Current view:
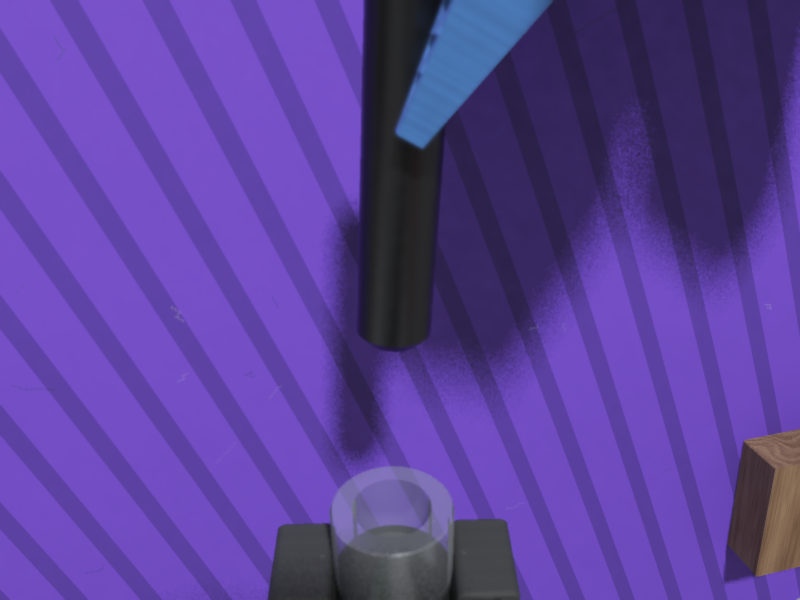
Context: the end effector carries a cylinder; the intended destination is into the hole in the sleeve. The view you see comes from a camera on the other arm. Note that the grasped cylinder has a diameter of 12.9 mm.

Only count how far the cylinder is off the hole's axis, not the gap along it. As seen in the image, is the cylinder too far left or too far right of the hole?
Too far right
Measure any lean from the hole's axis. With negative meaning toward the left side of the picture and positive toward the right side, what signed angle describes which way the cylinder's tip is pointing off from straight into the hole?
-3.5°
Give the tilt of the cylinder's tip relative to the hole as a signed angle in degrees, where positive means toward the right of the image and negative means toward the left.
-3.5°
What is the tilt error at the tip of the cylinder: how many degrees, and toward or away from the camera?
2.8° toward the camera
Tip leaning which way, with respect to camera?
Toward the camera.
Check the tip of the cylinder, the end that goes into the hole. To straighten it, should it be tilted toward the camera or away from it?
Away from it
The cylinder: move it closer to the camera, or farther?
Closer
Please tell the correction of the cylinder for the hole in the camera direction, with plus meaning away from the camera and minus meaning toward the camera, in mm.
-17.9 mm
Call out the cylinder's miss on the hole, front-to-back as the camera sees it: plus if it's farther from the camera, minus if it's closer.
+17.9 mm
